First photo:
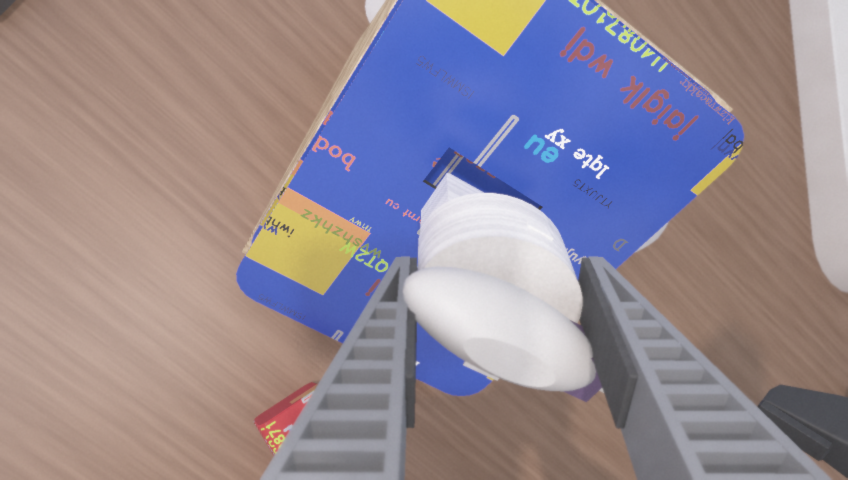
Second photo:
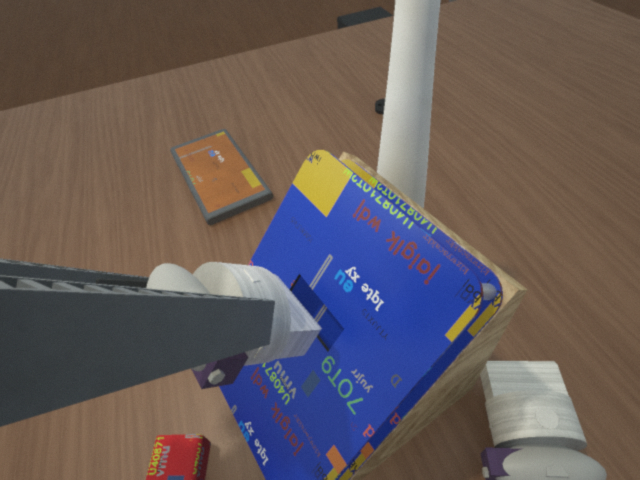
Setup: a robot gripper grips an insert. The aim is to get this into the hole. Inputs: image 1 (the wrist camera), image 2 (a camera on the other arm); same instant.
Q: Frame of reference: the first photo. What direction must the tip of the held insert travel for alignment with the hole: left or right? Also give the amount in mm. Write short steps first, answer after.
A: Tip at x=485, y=217, hole at x=483, y=194
Gap along the axis ≈ 11.2 mm
Pushed straight in, it lands at x=483, y=194
Its miss has a component of 0.2 px left
Scale that way ≈ 3.87 px/mm
Offset = 0.2 / 3.87 = 0.1 mm
Answer: 0.1 mm right
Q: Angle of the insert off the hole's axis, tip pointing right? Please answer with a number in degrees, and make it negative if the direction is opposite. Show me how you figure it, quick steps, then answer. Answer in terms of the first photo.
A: Tip at x=485, y=217
30 mm back along its center line: x=498, y=292
If it were straight, that would be at x=494, y=297
The difference has a component of 4.4 px right
At about 5.01 px/mm, that's 4.4 / 5.01 = 0.9 mm
Its back end leans asin(0.9 / 30) = 2° that way, so its tip points left
Answer: -2
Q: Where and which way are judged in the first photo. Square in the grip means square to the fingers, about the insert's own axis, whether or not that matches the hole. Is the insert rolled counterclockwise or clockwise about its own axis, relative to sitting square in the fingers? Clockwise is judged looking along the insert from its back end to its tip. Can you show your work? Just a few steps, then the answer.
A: Across its tip, its midline runs from x=436, y=190 to x=532, y=243
Square in the fingers, that would run from x=427, y=217 to x=544, y=217
So it's rolled about 31° clockwise
Answer: clockwise
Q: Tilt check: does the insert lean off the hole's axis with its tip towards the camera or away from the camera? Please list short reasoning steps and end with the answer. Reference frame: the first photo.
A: Tip at x=485, y=217
30 mm back along its center line: x=498, y=292
If it were straight, that would be at x=494, y=297
The difference has a component of 4.7 px towards the camera
At about 3.82 px/mm, that's 4.7 / 3.82 = 1.2 mm
Its back end leans asin(1.2 / 30) = 2° that way, so its tip points away from the camera
Answer: away
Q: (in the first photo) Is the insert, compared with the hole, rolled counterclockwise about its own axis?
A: yes
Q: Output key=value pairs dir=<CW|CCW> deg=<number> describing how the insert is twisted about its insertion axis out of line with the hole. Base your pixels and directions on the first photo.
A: dir=CCW deg=3
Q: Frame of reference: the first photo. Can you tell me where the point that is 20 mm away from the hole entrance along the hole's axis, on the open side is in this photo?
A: x=488, y=237
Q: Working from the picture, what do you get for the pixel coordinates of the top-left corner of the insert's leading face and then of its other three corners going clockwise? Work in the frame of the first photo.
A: x=448, y=172, x=546, y=227, x=520, y=258, x=424, y=208
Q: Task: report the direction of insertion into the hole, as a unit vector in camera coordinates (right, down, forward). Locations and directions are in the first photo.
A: [0.03, -0.57, 0.82]
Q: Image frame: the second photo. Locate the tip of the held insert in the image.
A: x=291, y=312
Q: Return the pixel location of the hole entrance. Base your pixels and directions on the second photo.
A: x=312, y=311
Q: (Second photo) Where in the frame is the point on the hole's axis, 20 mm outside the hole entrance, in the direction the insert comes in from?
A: x=272, y=313
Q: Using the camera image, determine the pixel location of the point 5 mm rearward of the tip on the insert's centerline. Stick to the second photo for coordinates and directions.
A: x=281, y=312
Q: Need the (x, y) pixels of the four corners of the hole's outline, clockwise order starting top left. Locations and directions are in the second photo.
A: x=299, y=273, x=344, y=328, x=327, y=352, x=285, y=295
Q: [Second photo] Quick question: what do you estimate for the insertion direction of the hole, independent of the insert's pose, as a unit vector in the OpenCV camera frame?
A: [0.67, 0.09, 0.73]
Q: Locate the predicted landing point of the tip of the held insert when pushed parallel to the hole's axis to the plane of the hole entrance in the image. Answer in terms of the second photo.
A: x=312, y=311
